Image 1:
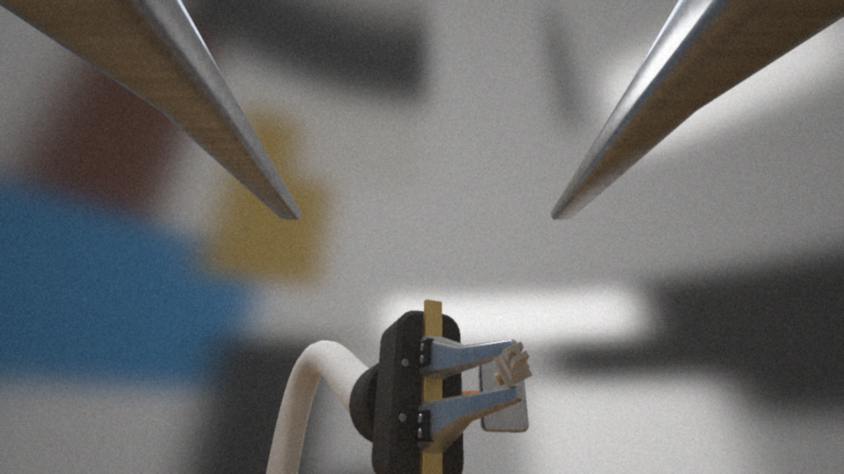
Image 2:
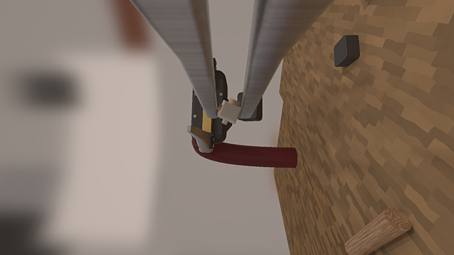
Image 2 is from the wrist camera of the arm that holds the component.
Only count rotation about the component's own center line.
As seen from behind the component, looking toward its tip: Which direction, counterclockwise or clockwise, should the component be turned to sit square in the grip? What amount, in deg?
counterclockwise, 25 degrees

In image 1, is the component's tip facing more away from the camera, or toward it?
toward
